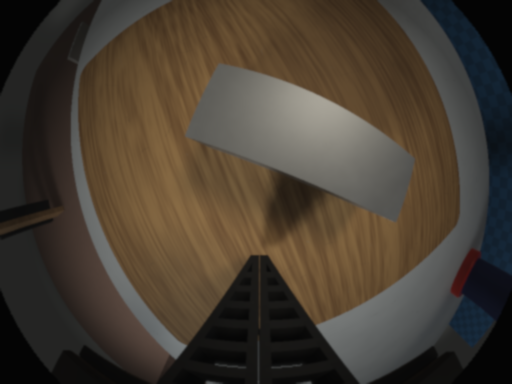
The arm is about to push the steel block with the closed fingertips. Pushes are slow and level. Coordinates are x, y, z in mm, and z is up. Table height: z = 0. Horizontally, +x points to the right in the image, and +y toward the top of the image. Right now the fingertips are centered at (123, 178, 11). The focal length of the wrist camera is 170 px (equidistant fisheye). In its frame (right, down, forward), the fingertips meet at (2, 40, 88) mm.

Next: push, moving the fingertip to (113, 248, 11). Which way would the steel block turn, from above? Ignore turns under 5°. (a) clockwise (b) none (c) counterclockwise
a

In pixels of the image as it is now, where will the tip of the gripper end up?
(239, 133)

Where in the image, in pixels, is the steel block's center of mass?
(311, 147)

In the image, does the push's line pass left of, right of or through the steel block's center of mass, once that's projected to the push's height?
Left of it
